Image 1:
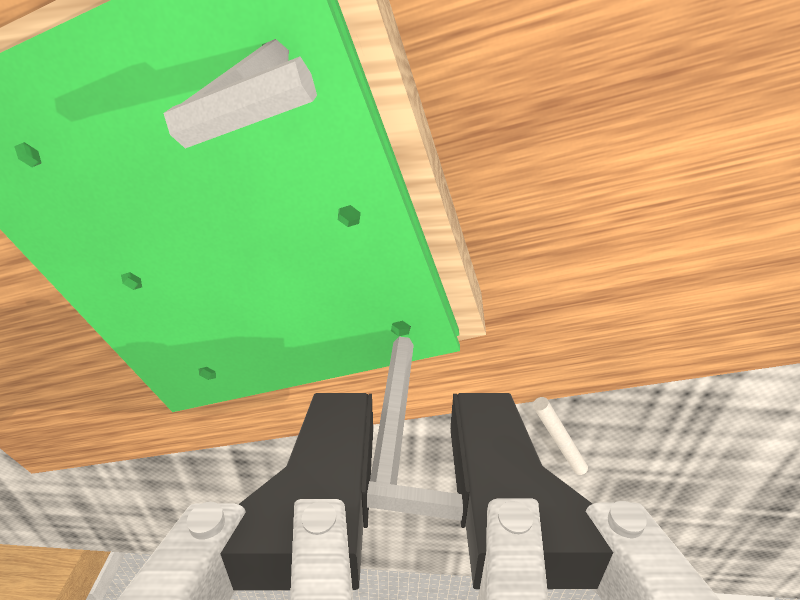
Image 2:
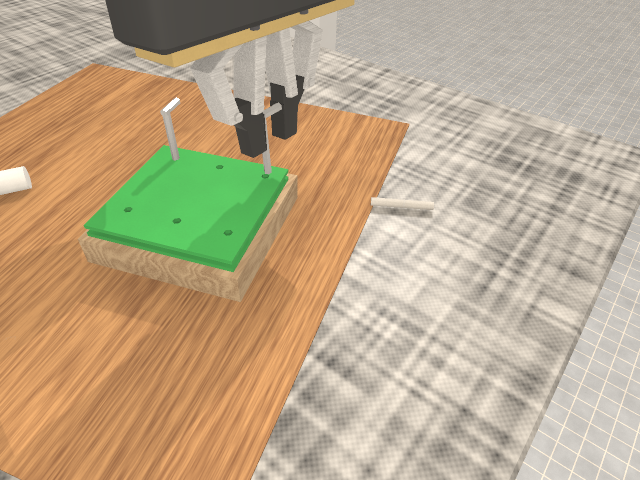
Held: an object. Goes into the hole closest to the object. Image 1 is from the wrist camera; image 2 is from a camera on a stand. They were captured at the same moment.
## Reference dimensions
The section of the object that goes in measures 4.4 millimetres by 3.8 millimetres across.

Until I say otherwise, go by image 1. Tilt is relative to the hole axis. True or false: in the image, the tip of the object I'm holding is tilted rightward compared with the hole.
True

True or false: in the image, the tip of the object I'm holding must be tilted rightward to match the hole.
False

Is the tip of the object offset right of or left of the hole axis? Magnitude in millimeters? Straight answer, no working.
0.9 mm right

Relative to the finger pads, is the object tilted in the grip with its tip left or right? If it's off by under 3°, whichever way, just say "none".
Right

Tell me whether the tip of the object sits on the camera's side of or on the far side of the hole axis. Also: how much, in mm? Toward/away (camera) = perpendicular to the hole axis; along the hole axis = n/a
1.5 mm to the far side

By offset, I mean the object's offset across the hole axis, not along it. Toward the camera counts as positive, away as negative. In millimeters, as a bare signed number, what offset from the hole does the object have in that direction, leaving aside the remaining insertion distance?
-1.5
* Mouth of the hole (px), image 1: [400, 328]
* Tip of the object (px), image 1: [403, 342]
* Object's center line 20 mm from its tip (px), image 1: [393, 415]
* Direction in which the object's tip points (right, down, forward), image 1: [0.10, -0.60, 0.79]
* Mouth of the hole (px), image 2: [265, 176]
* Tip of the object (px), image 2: [268, 172]
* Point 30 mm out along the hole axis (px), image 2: [262, 130]
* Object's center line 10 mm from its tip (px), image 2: [266, 157]
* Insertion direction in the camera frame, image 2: [-0.01, 0.74, 0.68]
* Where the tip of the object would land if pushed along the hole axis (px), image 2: [268, 176]
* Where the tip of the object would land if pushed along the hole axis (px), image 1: [404, 334]

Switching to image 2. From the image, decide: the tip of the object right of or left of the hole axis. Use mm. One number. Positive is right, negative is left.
1.7

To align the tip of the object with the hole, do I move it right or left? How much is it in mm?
1.7 mm left
